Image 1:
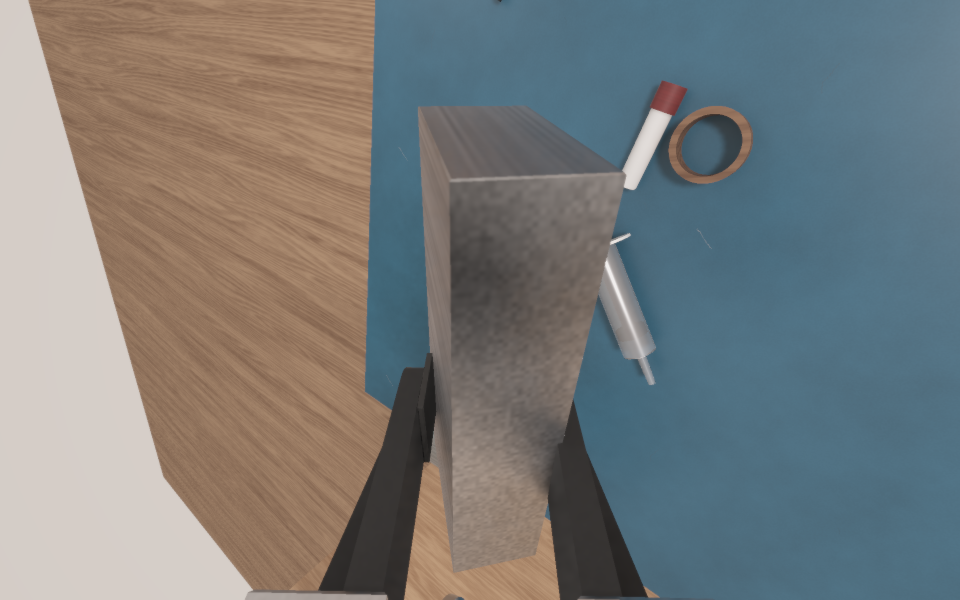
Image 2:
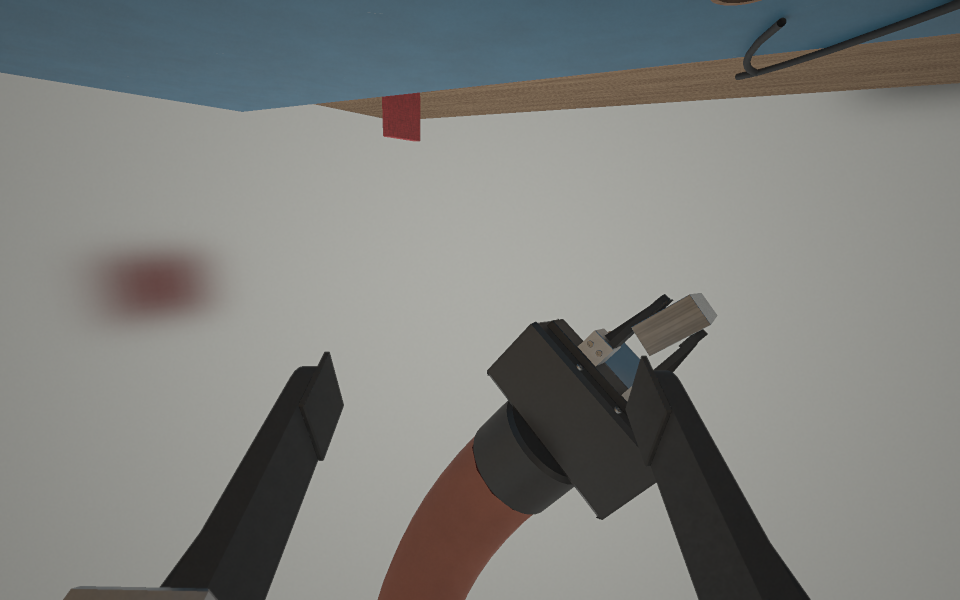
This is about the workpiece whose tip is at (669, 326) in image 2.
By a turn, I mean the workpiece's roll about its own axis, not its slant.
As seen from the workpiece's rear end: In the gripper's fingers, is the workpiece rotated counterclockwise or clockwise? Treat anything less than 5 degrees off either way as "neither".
counterclockwise
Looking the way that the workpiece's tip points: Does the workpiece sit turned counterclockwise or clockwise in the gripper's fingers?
counterclockwise
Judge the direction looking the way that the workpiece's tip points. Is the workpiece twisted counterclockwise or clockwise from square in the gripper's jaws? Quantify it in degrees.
13 degrees counterclockwise
